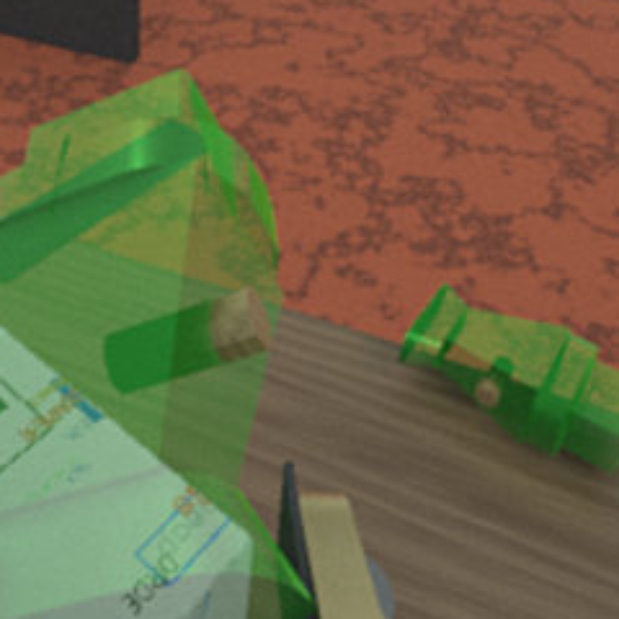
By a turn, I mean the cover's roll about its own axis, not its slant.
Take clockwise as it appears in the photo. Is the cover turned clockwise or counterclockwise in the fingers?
Counterclockwise
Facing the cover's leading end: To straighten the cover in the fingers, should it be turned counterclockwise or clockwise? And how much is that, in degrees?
Counterclockwise, 27°
